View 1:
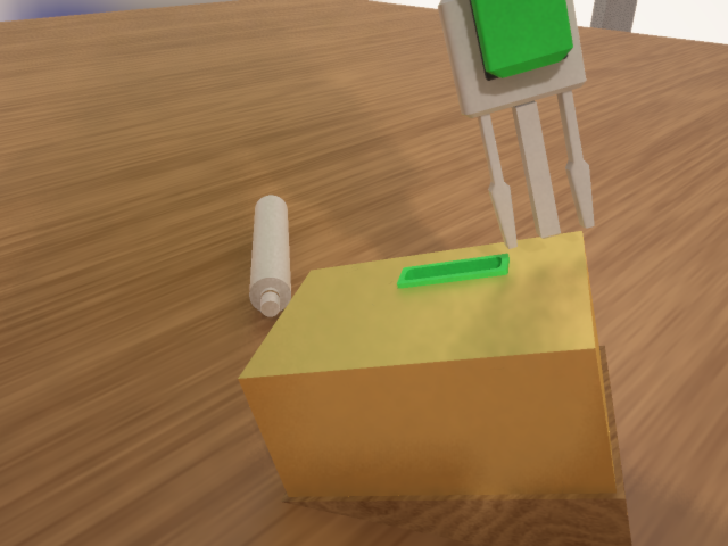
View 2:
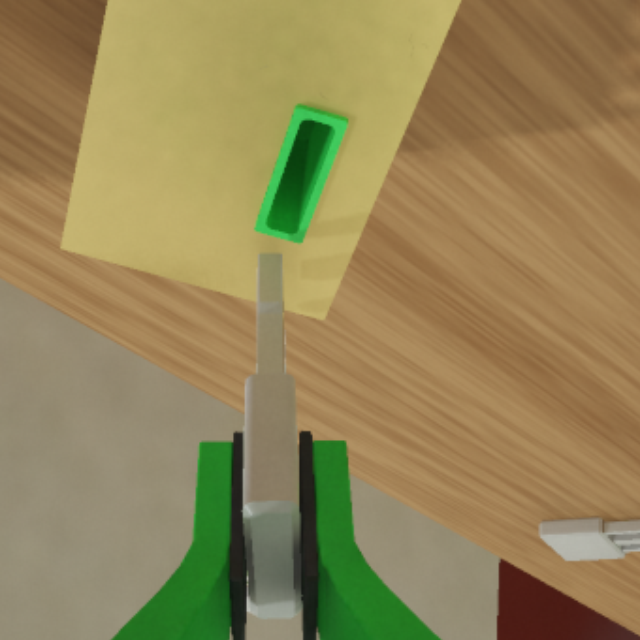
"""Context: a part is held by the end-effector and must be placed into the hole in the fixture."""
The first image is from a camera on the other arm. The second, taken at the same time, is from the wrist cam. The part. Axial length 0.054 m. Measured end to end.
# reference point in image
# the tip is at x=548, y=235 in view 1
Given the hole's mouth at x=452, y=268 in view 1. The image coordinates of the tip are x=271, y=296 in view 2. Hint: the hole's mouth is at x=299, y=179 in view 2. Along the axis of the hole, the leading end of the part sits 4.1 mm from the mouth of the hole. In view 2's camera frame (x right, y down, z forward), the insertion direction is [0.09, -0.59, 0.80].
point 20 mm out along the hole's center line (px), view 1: x=433, y=189
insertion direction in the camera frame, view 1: [0.27, 0.87, 0.40]
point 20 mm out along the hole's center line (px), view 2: x=288, y=255
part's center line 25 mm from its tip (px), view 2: x=272, y=404
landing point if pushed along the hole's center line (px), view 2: x=273, y=281
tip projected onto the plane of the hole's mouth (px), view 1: x=551, y=251

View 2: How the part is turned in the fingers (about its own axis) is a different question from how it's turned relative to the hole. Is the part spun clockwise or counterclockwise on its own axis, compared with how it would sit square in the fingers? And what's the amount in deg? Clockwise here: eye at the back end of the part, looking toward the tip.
counterclockwise, 1°

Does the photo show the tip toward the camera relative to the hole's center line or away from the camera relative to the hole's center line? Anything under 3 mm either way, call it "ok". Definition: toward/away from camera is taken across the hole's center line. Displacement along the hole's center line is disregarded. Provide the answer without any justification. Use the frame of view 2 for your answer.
away

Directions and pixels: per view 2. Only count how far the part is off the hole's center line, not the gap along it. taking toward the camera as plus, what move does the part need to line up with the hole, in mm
+22.6 mm

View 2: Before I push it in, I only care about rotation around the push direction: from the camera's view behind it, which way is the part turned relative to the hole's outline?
Counterclockwise

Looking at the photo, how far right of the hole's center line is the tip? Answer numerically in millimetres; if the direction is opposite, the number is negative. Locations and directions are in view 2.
-1.8

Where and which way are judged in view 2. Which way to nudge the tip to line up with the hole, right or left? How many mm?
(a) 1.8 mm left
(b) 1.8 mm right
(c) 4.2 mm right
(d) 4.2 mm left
b

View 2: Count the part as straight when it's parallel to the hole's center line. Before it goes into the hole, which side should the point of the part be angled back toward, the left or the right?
It should be angled back toward the right.

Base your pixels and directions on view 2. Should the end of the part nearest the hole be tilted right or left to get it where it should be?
right
